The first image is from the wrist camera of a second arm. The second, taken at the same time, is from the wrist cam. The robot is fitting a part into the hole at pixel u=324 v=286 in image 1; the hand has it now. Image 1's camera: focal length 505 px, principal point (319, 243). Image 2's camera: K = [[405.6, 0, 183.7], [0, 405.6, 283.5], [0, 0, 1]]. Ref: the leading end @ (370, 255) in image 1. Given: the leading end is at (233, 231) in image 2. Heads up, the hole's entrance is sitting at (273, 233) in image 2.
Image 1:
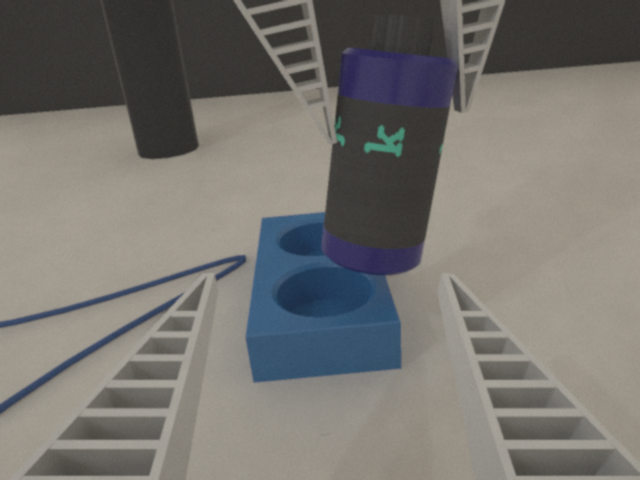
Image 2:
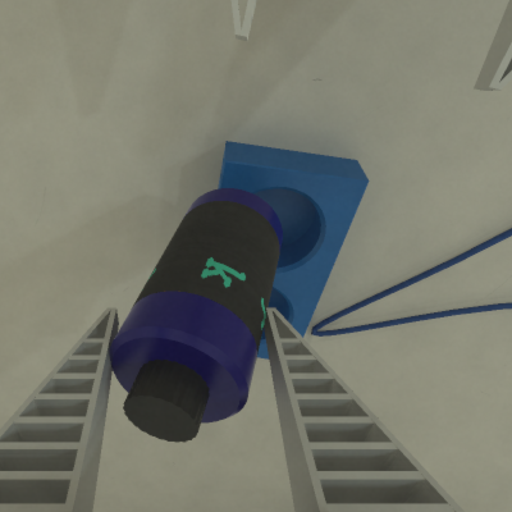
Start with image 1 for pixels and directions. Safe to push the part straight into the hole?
No. Tilt the part's tail end 10.0° left and 4.8° toward the camera, pivoting on its leading end. Move the part 21.5 mm left and 7.9 mm away from the camera. Then push it straight in.

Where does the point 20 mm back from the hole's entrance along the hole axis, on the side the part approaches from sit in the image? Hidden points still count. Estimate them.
(320, 248)

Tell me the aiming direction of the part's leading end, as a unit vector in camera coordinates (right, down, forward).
[-0.10, 0.92, 0.37]

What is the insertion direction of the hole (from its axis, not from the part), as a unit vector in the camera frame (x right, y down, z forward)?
[0.08, 0.89, 0.44]

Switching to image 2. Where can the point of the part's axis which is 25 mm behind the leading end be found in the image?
(219, 265)

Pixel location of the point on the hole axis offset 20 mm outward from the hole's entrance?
(276, 257)

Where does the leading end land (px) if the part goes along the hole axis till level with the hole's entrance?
(233, 210)

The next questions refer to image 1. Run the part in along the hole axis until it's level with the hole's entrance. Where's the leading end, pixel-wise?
(371, 293)
